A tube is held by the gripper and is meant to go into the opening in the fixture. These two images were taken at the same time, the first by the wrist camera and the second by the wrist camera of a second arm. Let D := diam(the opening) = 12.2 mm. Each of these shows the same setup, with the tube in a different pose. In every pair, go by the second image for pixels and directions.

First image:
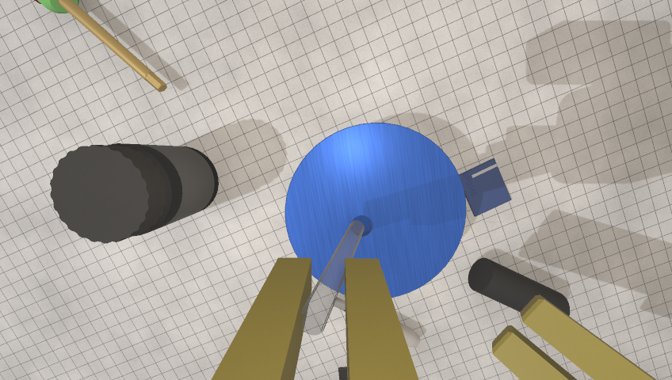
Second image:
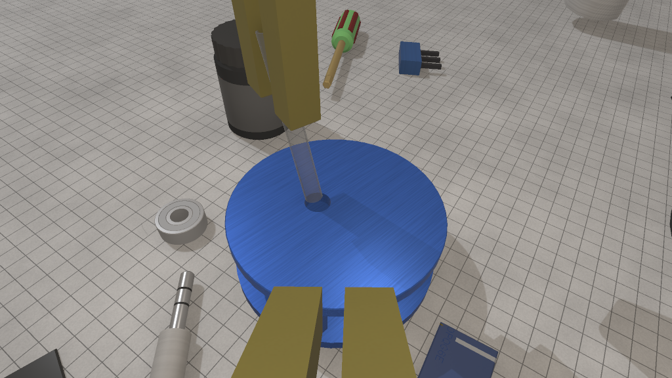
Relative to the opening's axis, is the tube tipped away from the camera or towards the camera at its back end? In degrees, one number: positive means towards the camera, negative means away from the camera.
-9.1

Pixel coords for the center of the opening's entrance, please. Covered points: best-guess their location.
[317, 202]

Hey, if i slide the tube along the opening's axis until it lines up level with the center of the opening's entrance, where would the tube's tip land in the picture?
[313, 198]

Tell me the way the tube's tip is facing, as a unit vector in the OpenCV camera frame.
[0.17, 0.78, 0.60]

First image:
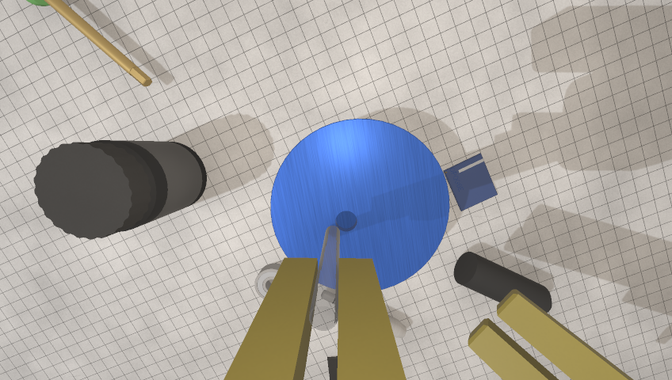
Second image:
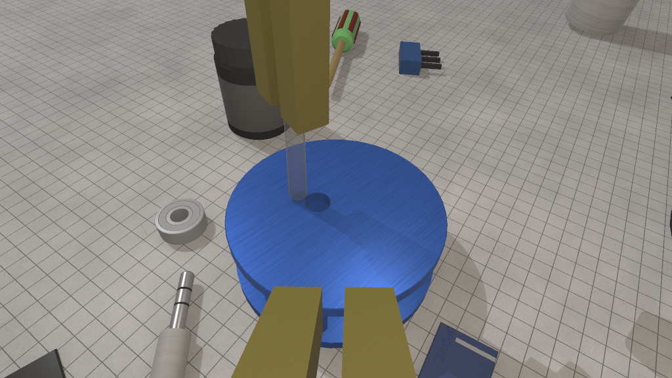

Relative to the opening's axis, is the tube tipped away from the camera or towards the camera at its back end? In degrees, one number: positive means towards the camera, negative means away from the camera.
-0.8

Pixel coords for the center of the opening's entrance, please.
[317, 202]

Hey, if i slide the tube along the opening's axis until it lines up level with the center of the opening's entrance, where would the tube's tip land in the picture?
[298, 196]

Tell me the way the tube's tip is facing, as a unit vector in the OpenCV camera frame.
[-0.05, 0.71, 0.70]

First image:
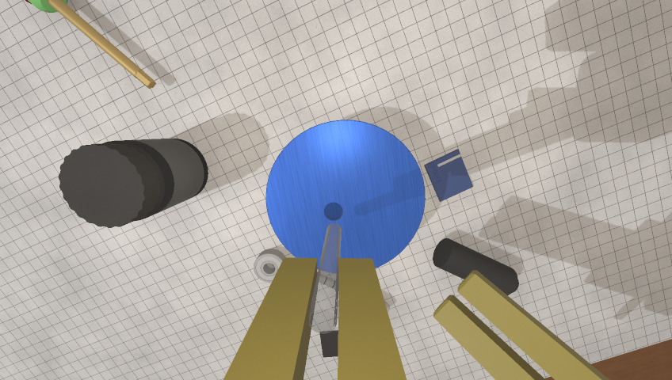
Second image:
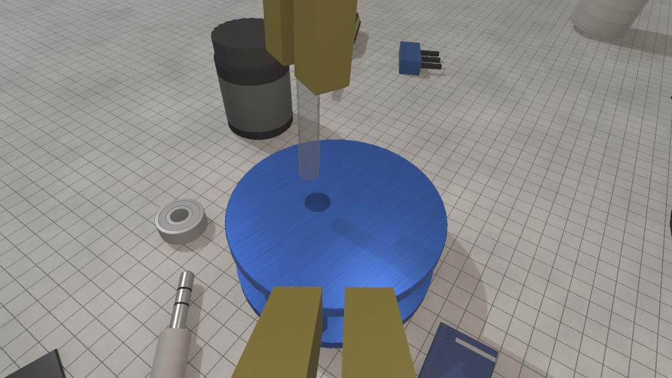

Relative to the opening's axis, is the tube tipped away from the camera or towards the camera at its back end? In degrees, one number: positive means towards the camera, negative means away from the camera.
-1.9

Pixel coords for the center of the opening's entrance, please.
[317, 202]

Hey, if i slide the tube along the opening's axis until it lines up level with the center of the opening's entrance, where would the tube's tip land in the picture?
[310, 207]

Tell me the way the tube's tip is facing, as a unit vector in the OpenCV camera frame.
[-0.06, 0.72, 0.69]

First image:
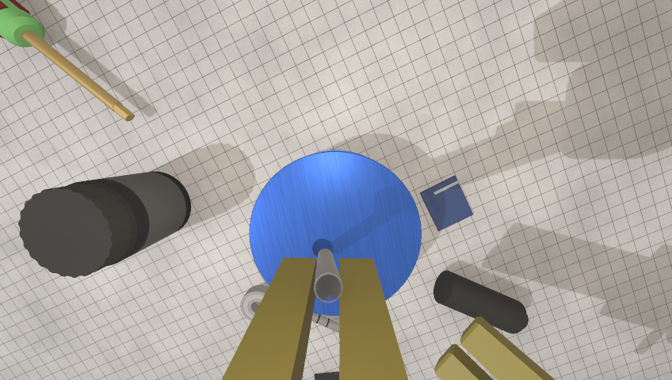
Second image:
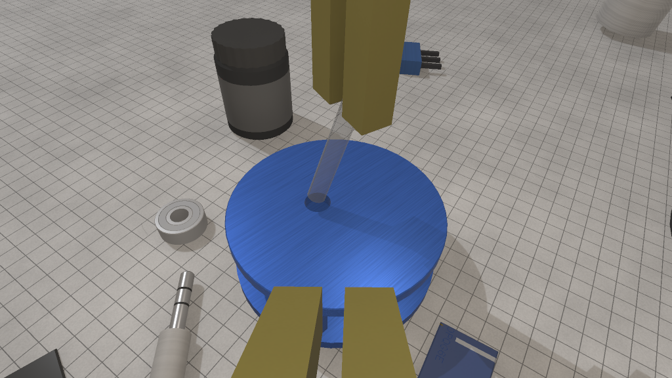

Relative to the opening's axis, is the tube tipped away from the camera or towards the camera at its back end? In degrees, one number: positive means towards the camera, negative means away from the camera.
-4.8

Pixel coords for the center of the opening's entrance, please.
[317, 202]

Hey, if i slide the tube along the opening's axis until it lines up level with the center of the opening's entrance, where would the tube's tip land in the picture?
[316, 205]

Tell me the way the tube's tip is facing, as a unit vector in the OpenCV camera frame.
[-0.32, 0.73, 0.60]

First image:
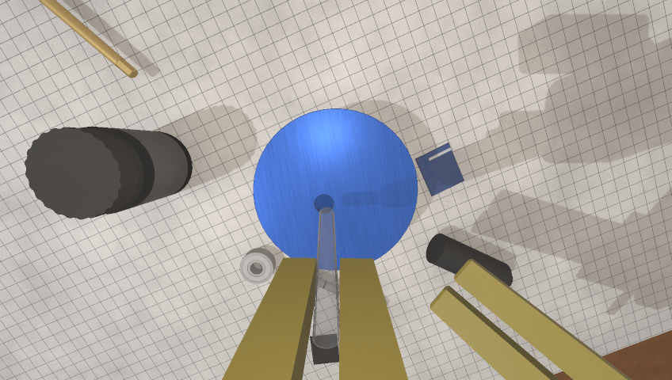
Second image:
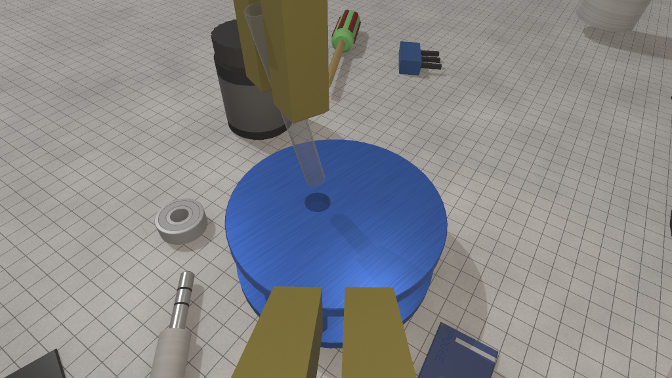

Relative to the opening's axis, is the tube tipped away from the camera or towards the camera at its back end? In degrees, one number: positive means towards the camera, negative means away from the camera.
6.9

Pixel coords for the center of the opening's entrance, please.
[317, 202]

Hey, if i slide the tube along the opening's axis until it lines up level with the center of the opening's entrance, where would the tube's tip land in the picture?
[316, 205]

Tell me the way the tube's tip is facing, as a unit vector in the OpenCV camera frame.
[0.15, 0.59, 0.79]

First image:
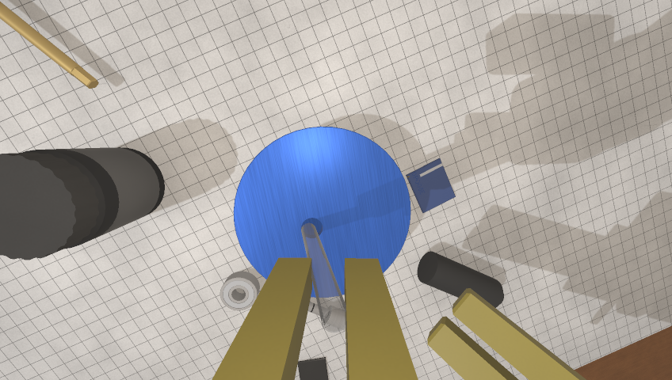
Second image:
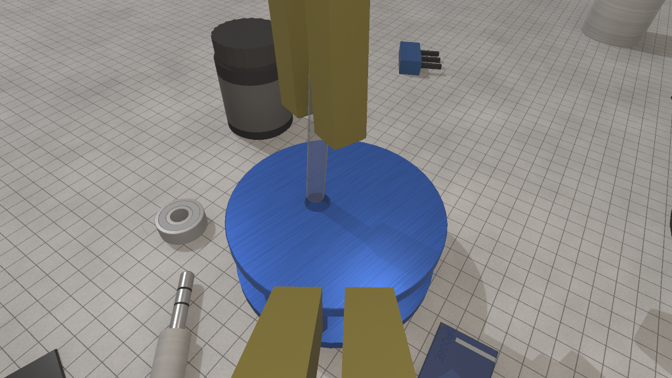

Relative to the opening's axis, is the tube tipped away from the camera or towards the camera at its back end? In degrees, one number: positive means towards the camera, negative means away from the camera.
6.0

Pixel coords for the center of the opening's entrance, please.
[317, 202]

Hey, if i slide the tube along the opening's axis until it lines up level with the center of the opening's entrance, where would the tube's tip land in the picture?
[315, 199]

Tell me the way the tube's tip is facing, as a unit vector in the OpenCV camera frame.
[-0.09, 0.62, 0.78]
